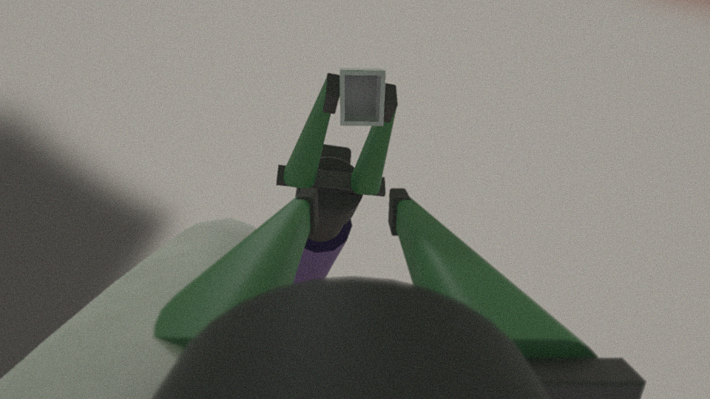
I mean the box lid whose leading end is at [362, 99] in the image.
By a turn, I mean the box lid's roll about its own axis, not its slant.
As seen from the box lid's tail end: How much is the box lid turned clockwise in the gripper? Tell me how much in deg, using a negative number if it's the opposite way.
9
